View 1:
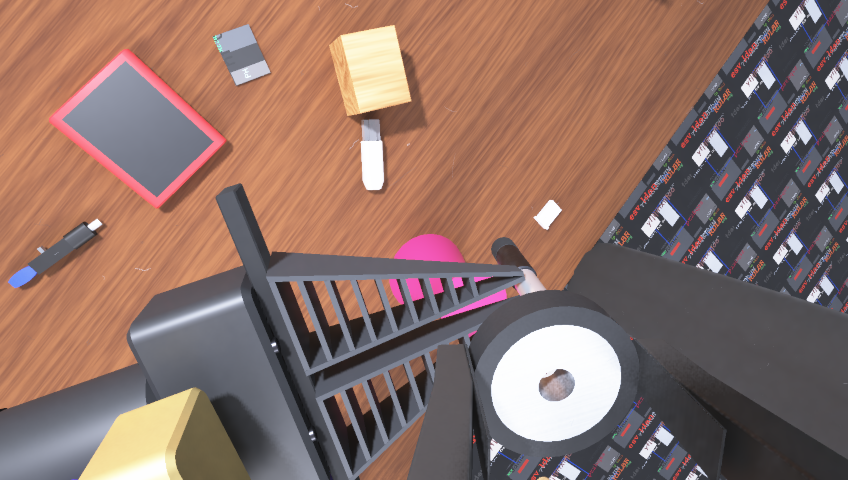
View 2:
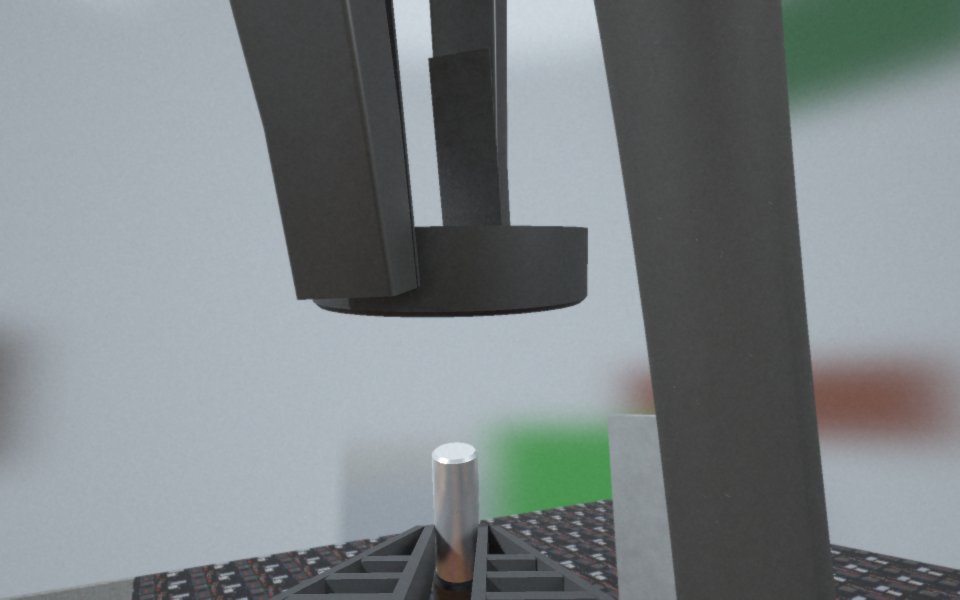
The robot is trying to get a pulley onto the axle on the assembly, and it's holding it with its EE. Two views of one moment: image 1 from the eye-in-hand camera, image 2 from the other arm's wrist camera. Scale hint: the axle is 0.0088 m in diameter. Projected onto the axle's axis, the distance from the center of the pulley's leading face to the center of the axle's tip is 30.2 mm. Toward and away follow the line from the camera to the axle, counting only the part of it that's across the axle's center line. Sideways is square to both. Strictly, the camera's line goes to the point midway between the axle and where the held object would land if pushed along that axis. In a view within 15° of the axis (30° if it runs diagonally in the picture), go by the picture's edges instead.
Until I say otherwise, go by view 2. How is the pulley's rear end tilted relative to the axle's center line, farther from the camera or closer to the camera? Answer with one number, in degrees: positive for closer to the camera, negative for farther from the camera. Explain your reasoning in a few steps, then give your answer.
If it were straight, the pulley would be seen about 82° from end-on
It's seen about 84° from end-on
Its rear end leans 84 - 82 = 2° farther from the camera, so its leading end points closer to the camera
So: -2

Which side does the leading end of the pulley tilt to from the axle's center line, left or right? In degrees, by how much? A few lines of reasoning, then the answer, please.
Leading end at [451, 299]
10 mm back along its center line: [450, 239]
If it were straight, that would be at [449, 239]
The difference has a component of 0.7 px right
At about 6.1 px/mm, that's 0.7 / 6.1 = 0.1 mm
Its rear end leans asin(0.1 / 10) = 1° that way, so its leading end points left
So: Left, 1°

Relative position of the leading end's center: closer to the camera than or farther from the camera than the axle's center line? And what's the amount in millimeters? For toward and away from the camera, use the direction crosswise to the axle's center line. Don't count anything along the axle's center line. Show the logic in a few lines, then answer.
View 2: leading end at [451, 299], axle at [454, 450]
View 1: leading end at [543, 362], axle at [542, 306]
Let g be the gap along the axis, d the offset away from view 2's camera, and s the offset to the right in view 2
s ≈ 0.3 mm
In view 2 it looks 24.2 mm out along the axis: 0.92 g + 0.4 d = 24.2
In view 1 it looks -8.6 mm across the axis (right is positive): 0.97 d - 0.25 s = -8.6
Solving: g = 30.1 mm, d = -8.8 mm
So: Closer, 8.8 mm
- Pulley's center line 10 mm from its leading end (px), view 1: [554, 382]
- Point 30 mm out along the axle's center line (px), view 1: [572, 350]
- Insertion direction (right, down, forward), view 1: [-0.06, -0.29, 0.96]
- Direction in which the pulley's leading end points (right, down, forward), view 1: [-0.09, -0.29, 0.95]
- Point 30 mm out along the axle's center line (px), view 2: [449, 294]
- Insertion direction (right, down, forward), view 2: [0.02, 0.99, 0.13]
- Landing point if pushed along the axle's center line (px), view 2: [457, 471]
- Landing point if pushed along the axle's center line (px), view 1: [517, 316]
